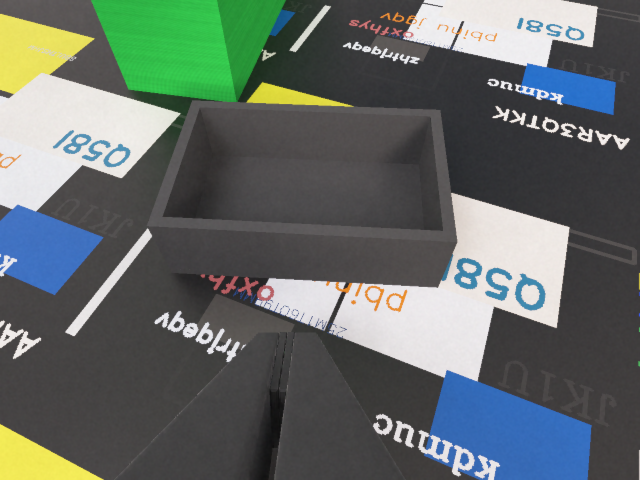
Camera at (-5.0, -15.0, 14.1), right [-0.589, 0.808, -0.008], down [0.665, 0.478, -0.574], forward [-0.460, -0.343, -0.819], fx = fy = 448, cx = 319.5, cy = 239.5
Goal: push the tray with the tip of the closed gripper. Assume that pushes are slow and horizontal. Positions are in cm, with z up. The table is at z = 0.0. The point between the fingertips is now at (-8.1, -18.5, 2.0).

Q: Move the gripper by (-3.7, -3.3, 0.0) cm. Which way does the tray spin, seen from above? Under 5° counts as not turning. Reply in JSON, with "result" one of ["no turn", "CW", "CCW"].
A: {"result": "CW"}
